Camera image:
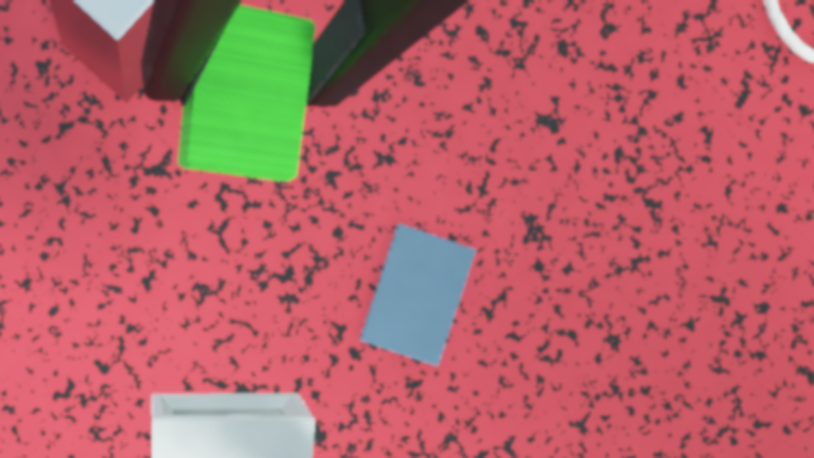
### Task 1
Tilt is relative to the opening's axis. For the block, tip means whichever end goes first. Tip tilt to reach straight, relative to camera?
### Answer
6° away from the camera.
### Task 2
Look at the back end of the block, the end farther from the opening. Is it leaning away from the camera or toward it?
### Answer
Away
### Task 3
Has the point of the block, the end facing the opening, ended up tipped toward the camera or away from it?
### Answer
Toward the camera
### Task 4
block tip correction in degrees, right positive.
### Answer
5
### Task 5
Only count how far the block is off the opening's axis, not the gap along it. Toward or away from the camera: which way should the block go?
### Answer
Toward the camera
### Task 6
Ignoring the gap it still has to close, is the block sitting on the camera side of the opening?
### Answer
No
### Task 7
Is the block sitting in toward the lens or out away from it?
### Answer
out
